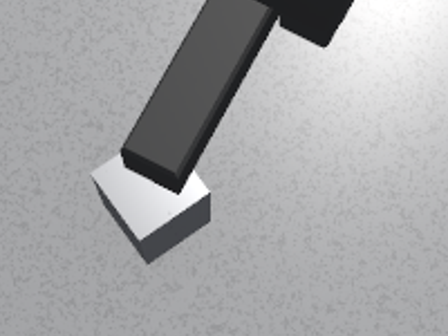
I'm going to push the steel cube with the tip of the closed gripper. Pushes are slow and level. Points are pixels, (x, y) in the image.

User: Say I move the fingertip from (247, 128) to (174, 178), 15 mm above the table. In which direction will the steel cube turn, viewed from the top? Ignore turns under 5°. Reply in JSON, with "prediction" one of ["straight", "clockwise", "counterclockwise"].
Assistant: {"prediction": "straight"}
